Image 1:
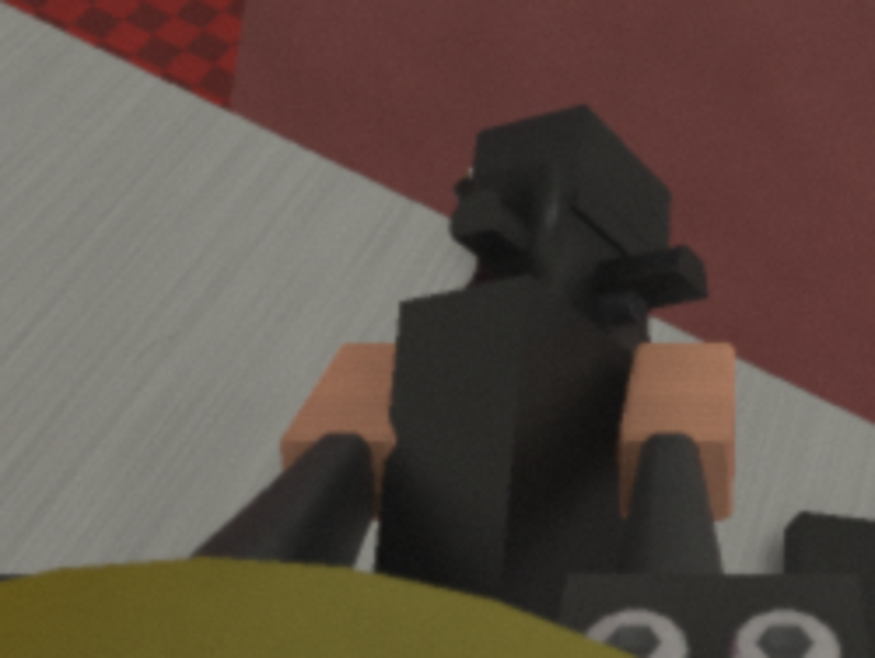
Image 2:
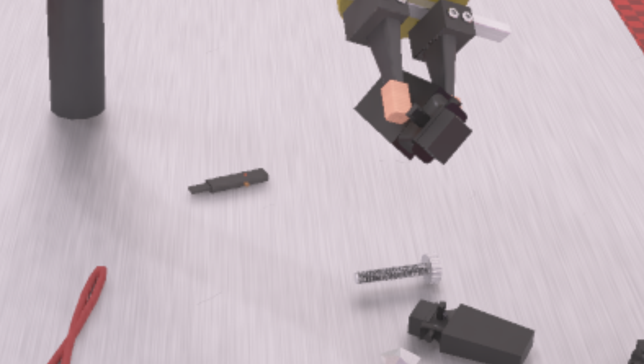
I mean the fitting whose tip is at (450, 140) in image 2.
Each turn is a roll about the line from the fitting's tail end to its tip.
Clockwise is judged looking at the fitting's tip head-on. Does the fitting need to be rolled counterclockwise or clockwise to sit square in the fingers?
Counterclockwise
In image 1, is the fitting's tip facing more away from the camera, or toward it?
Away
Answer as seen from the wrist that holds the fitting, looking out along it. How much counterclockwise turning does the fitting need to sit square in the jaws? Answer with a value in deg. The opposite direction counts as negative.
-24
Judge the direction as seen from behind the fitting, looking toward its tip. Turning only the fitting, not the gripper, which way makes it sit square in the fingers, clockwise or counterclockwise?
Clockwise
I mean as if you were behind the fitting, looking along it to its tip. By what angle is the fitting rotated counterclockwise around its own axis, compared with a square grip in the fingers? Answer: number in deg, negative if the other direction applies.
24
